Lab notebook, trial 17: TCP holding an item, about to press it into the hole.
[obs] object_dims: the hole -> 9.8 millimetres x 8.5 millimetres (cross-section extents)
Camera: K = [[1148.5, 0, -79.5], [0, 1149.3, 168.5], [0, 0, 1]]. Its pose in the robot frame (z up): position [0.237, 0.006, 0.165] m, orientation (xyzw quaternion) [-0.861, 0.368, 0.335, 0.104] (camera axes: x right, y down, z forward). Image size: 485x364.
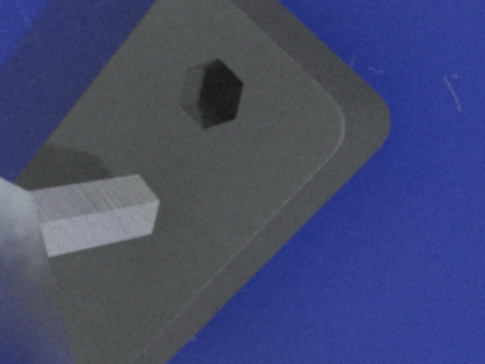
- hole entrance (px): (210, 93)
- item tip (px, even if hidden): (132, 206)
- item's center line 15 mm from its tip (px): (65, 219)
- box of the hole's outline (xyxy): [179, 59, 243, 128]
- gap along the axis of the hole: 5.8 mm
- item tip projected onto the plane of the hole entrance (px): (154, 202)
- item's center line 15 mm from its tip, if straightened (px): (71, 217)

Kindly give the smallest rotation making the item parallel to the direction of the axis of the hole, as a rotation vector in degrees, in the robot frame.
[2, 3, 0]

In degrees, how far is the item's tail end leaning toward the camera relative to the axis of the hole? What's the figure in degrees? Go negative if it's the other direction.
-3

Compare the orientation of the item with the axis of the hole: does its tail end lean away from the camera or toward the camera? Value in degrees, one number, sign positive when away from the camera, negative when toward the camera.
3

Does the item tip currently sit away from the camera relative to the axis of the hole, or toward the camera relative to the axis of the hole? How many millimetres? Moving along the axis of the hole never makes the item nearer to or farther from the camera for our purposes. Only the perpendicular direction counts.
away, 10.3 mm

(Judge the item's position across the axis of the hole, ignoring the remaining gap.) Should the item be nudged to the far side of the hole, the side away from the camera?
No

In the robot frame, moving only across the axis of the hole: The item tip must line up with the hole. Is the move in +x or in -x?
+x
